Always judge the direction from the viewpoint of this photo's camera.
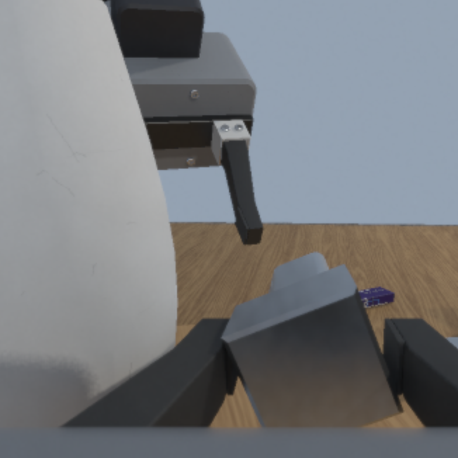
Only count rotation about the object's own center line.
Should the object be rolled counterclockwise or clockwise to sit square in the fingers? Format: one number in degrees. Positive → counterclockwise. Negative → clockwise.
-22
